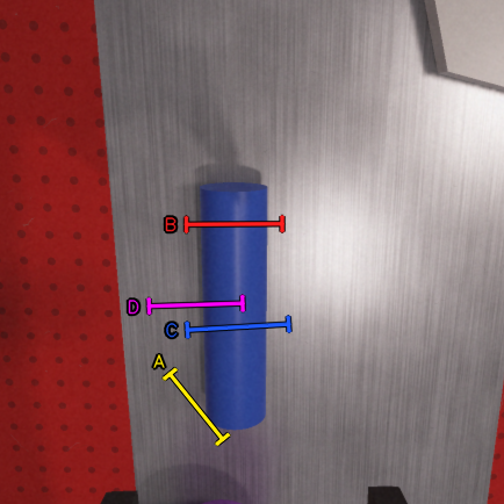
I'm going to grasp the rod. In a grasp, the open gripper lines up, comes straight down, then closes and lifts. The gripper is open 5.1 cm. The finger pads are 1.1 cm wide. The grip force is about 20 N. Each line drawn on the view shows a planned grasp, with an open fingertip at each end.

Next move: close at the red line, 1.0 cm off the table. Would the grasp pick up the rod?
Yes
